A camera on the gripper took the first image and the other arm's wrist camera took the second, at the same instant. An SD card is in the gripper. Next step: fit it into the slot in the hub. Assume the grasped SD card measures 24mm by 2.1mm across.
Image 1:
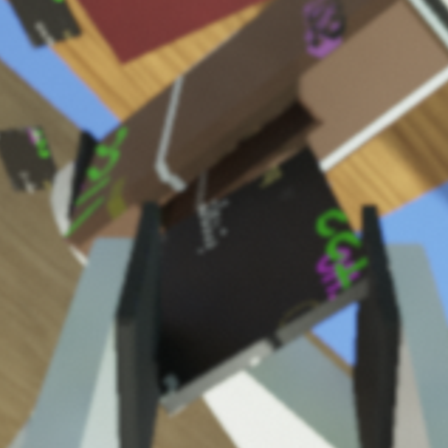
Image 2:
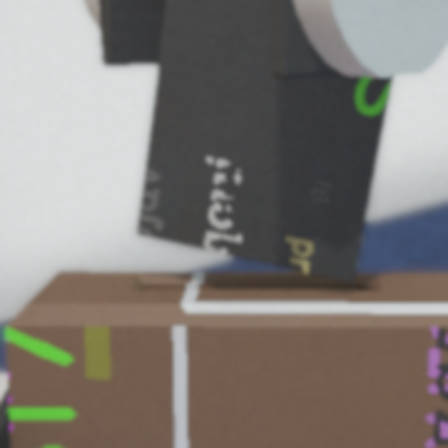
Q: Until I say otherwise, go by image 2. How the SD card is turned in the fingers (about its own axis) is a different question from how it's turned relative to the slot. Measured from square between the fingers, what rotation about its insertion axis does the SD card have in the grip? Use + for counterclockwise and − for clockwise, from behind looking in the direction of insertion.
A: 30.5°
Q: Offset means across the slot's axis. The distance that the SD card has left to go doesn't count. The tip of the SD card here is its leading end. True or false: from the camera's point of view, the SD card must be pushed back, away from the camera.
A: True
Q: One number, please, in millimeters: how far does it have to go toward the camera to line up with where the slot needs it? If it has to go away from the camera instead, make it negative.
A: -1.8 mm
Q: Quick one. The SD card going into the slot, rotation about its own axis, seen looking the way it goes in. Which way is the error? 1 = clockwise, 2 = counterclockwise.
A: 1
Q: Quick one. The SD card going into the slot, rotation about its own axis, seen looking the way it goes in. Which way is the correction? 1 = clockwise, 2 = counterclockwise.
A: 2
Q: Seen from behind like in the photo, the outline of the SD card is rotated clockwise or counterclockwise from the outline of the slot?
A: clockwise
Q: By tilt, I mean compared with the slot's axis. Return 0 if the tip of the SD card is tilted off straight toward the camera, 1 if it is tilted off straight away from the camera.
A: 1
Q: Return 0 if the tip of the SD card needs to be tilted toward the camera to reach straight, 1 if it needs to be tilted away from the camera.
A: 0
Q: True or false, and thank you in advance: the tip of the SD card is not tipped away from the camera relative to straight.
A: False
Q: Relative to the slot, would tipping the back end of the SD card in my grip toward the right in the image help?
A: No
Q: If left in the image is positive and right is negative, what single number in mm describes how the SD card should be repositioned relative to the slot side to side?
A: -1.4 mm
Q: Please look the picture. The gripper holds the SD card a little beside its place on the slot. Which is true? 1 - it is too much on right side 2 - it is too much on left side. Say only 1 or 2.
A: 2
